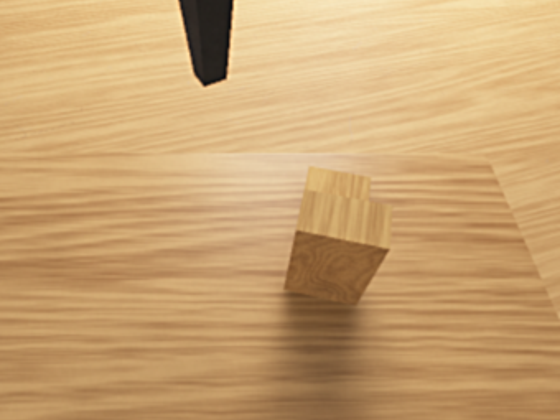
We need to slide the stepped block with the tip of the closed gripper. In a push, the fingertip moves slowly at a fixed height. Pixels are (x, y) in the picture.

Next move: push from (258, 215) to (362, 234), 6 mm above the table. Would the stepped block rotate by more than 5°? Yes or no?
Yes
